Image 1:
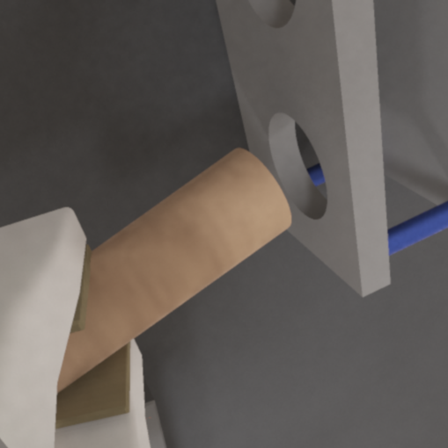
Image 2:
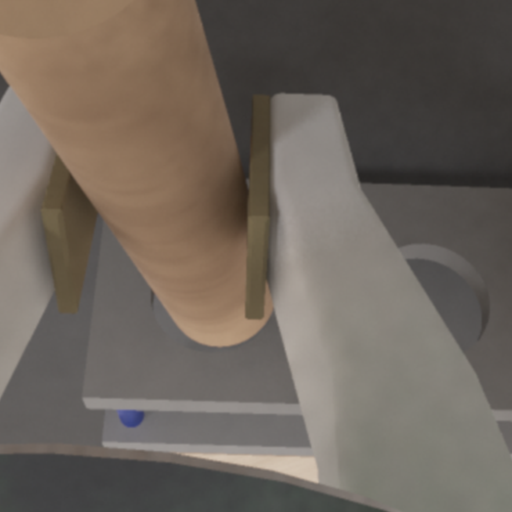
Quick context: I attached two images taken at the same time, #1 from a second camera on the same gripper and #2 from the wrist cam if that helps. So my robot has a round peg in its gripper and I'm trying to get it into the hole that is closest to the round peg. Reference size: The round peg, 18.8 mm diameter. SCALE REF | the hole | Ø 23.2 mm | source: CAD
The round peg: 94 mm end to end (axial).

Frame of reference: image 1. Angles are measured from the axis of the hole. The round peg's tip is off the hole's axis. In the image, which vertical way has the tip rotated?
Up
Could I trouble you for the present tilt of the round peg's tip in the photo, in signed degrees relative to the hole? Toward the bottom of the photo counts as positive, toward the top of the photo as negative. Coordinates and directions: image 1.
-10°
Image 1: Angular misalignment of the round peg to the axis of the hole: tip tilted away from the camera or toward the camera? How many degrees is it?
2° away
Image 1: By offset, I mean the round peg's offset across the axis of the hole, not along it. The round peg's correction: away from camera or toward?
Away from the camera.
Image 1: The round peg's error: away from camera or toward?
Toward the camera.
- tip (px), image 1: x=260, y=189
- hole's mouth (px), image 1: x=296, y=167
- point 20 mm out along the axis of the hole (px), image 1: x=208, y=209
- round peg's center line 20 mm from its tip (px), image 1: x=178, y=247
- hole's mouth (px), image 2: x=213, y=292
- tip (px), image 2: x=221, y=292
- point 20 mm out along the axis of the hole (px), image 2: x=212, y=243
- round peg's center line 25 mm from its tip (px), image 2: x=197, y=242
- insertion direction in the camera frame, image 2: [-0.04, 0.50, 0.87]
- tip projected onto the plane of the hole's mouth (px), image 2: x=222, y=315
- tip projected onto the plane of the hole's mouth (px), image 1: x=306, y=167
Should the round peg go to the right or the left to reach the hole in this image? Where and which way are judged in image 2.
The left
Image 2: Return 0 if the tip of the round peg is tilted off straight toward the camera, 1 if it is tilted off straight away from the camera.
1
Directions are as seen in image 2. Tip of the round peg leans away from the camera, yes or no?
Yes
